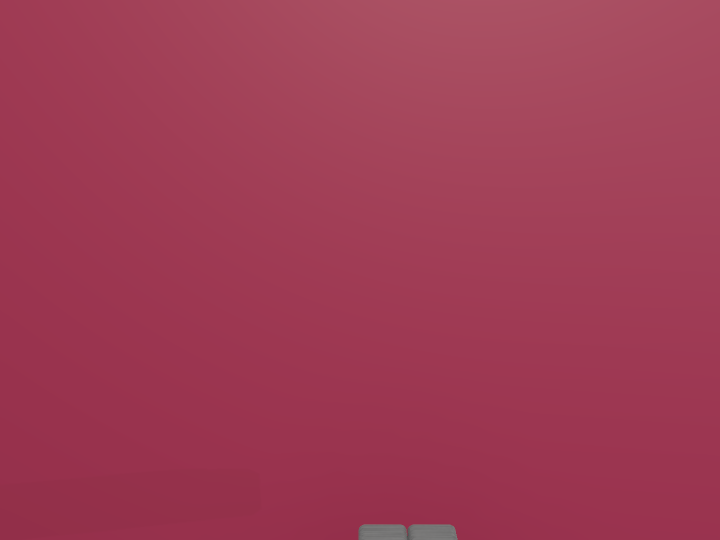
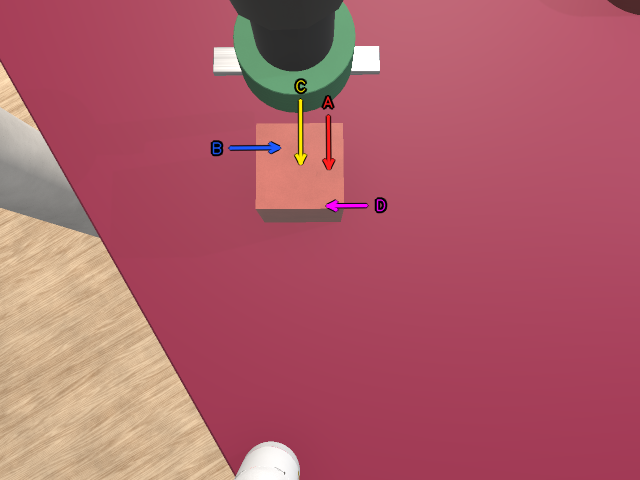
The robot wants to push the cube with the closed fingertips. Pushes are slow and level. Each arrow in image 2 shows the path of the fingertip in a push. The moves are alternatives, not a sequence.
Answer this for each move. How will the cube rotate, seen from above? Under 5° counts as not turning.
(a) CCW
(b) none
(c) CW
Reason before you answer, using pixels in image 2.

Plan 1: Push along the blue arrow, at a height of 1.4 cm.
Center of mass: (301, 176)
Path: (230, 148) to (278, 147)
Looking along the push, its line passes 2.7 cm left of the center of mass.
Pushing on the left turns it clockwise.
Answer: c

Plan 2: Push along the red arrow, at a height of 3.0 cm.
Center of mass: (301, 176)
Path: (328, 116) to (328, 168)
Looking along the push, its line passes 2.1 cm left of the center of mass.
Pushing on the left turns it clockwise.
Answer: c

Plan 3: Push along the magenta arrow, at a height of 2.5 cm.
Center of mass: (301, 176)
Path: (366, 205) to (328, 205)
Looking along the push, its line passes 2.2 cm left of the center of mass.
Pushing on the left turns it clockwise.
Answer: c
